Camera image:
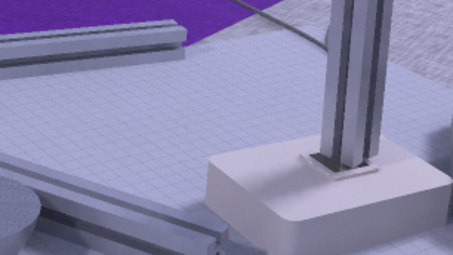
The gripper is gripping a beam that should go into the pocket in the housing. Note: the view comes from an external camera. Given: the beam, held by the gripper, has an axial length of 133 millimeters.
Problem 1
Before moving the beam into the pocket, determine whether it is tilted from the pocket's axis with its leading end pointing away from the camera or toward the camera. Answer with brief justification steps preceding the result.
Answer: Leading end at (349, 153)
50 mm back along its center line: (357, 57)
If it were straight, that would be at (362, 56)
The difference has a component of 1.8 px toward the camera
At about 0.72 px/mm, that's 1.8 / 0.72 = 2.5 mm
Its back end leans asin(2.5 / 50) = 3° that way, so its leading end points away from the camera
So: away
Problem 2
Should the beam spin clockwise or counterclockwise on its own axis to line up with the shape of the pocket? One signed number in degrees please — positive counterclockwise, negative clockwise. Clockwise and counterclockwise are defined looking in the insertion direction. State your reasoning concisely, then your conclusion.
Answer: Across its leading end, its midline runs from (332, 146) to (365, 161)
Matched to the pocket, that would run from (336, 145) to (362, 162)
So it's rolled about 14° counterclockwise
So: -14
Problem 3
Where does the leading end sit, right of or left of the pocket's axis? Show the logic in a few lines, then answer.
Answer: Leading end at (349, 153), pocket at (339, 160)
Gap along the axis ≈ 2.0 mm
Pushed straight in, it lands at (348, 157)
Its miss has a component of 9.0 px right
Scale that way ≈ 2.1 px/mm
Offset = 9.0 / 2.1 = 4.3 mm
So: right
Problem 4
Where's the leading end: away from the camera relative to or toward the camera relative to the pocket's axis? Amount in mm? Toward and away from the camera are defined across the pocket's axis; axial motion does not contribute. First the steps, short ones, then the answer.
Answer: Leading end at (349, 153), pocket at (339, 160)
Gap along the axis ≈ 2.0 mm
Pushed straight in, it lands at (348, 157)
Its miss has a component of 4.0 px away from the camera
Scale that way ≈ 0.88 px/mm
Offset = 4.0 / 0.88 = 4.5 mm
So: away, 4.5 mm
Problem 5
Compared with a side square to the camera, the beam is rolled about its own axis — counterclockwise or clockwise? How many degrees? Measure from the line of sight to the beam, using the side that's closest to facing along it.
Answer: clockwise, 36°
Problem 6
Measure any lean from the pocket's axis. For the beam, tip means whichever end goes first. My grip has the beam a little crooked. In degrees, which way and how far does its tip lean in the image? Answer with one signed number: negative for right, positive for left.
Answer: -2°
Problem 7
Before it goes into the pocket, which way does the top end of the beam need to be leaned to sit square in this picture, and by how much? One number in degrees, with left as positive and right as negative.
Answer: -2°
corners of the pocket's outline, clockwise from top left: (308, 154), (342, 147), (369, 165), (335, 173)
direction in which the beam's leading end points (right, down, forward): [-0.06, 0.93, 0.35]
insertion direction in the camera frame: [-0.11, 0.95, 0.31]
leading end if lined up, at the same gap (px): (339, 156)
